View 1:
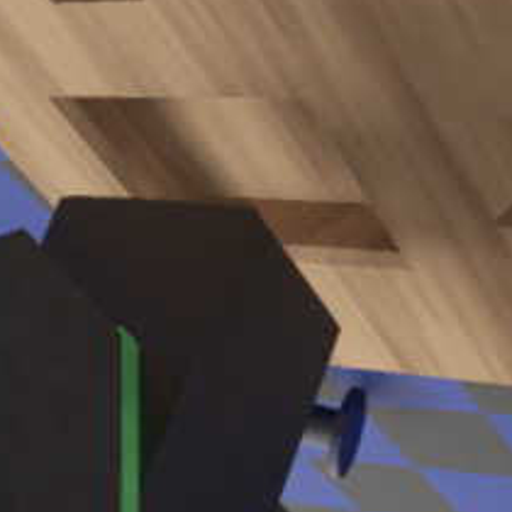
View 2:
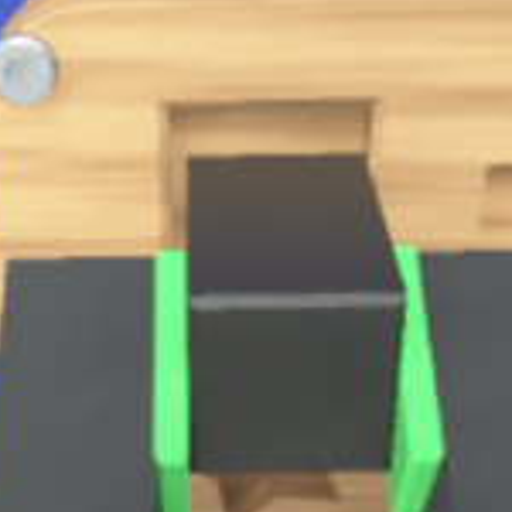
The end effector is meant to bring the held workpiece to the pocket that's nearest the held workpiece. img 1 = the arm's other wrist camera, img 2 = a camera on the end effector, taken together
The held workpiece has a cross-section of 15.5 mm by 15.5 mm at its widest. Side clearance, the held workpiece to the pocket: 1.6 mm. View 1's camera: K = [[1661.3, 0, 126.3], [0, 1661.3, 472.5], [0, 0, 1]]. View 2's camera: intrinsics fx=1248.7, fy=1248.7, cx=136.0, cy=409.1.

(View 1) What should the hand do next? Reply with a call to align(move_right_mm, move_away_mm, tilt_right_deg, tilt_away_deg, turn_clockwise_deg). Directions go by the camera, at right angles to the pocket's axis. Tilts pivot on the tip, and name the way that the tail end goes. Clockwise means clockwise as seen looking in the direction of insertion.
align(0.0, 0.0, 0, 0, 0)
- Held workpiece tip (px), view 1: (205, 256)
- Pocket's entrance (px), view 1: (233, 184)
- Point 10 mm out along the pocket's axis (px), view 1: (185, 306)
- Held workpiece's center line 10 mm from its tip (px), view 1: (156, 381)
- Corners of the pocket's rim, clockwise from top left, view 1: (63, 104), (297, 106), (397, 263), (181, 248)
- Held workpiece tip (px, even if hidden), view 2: (271, 231)
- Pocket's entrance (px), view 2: (268, 204)
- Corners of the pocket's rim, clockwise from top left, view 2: (167, 111), (374, 106), (361, 290), (171, 293)
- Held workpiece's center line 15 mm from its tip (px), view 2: (282, 312)
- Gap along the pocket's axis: 5.9 mm
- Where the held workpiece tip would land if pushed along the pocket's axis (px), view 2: (268, 204)
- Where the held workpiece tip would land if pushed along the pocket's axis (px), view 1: (233, 185)
